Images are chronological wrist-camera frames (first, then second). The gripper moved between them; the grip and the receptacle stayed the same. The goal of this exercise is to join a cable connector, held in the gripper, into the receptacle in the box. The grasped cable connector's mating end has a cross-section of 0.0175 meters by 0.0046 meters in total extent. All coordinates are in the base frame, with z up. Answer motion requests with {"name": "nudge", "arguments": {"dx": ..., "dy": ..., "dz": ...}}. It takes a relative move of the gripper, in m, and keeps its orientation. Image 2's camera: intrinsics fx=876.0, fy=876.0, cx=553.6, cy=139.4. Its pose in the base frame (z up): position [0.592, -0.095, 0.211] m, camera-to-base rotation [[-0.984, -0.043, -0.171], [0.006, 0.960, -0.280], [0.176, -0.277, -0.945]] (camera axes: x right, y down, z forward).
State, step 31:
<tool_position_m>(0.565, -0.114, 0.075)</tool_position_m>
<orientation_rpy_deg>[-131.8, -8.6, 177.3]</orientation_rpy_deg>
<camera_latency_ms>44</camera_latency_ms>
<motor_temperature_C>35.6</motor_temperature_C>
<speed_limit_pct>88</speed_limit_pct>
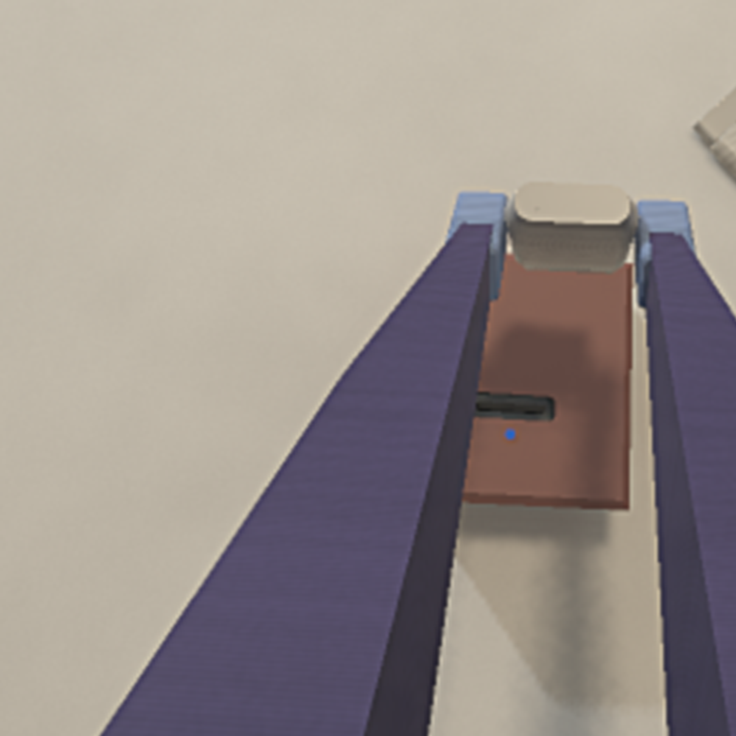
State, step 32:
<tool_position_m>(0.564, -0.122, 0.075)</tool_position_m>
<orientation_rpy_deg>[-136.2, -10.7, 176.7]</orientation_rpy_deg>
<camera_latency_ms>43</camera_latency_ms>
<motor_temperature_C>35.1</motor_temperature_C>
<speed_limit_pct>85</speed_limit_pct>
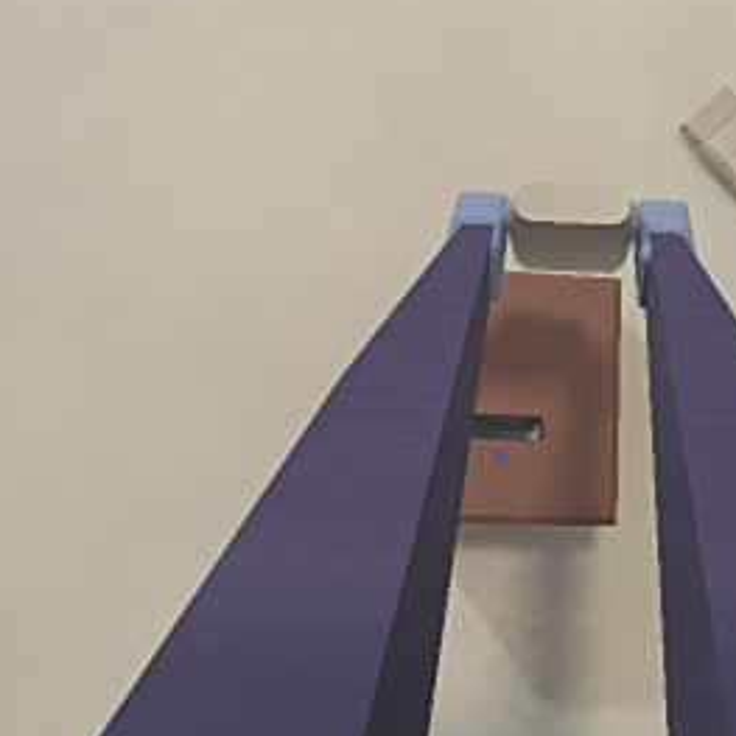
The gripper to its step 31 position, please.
{"name": "nudge", "arguments": {"dx": 0.001, "dy": 0.008, "dz": 0.000}}
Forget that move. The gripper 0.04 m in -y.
{"name": "nudge", "arguments": {"dx": 0.000, "dy": -0.040, "dz": 0.000}}
